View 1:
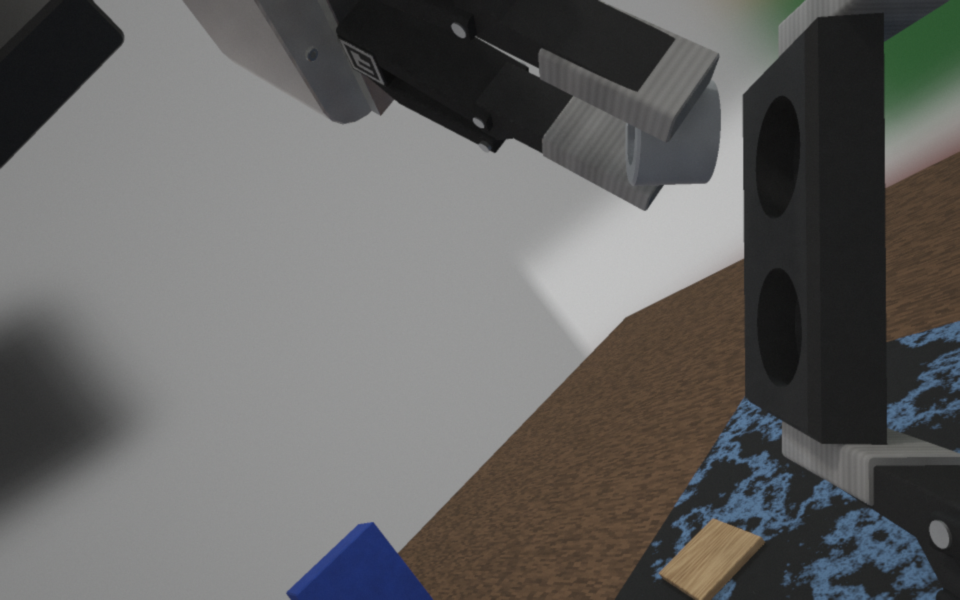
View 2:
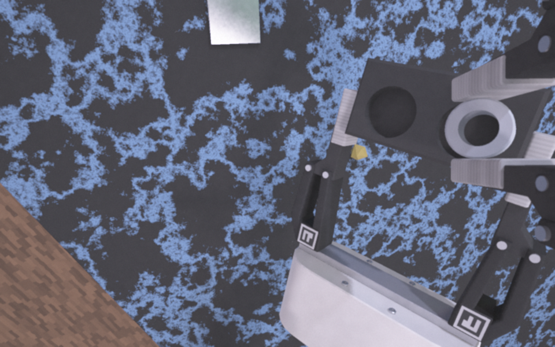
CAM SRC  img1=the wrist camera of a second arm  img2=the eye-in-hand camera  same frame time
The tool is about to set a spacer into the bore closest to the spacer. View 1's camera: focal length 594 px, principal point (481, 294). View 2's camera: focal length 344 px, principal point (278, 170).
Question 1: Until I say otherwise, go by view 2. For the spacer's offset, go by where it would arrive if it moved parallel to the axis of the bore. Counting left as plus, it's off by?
-8.1 mm

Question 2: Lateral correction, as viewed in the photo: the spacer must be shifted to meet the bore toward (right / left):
Left

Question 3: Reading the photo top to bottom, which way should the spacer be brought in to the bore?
Toward the top
